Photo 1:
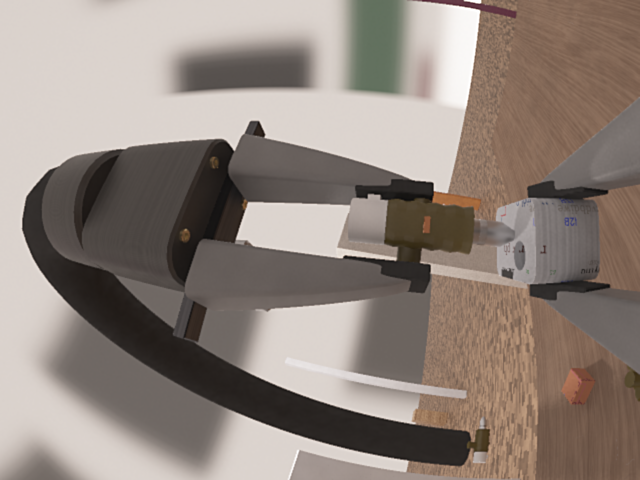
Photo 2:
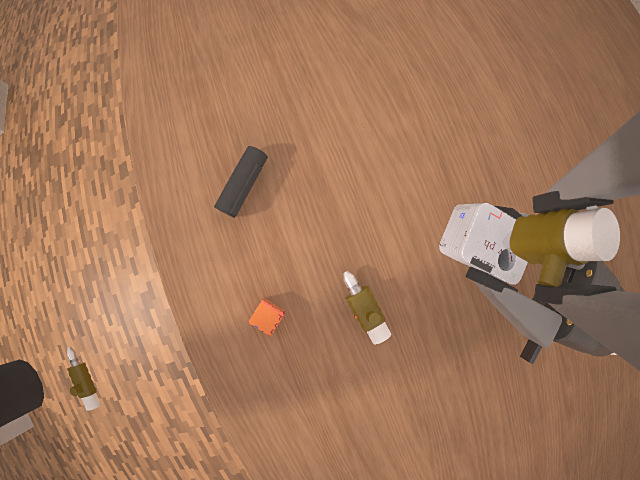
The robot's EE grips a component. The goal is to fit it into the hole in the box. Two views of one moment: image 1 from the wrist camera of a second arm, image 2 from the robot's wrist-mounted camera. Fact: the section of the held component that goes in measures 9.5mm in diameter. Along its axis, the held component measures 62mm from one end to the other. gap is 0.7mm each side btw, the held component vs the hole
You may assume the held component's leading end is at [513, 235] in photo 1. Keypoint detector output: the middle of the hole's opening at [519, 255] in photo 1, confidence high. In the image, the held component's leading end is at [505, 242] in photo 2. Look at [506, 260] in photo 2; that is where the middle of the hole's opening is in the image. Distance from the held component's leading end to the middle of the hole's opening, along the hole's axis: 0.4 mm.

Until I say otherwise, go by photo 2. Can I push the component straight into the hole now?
Not yet. Swing the component's rear end 7 degrees toward the bottom of the picture, pivoting on its tip. Move the component 8.2 mm toward the bottom of the picture and 3.0 mm away from the viewer. Then push it straight in.
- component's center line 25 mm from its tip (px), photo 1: [451, 229]
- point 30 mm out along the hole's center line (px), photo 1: [442, 257]
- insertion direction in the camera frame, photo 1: [0.98, -0.02, -0.20]
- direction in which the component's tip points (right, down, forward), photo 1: [0.96, 0.10, -0.25]
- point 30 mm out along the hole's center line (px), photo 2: [545, 270]
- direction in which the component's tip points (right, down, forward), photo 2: [-0.02, 0.04, 1.00]
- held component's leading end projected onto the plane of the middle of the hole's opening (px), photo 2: [505, 242]
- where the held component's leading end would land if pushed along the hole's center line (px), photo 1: [514, 235]
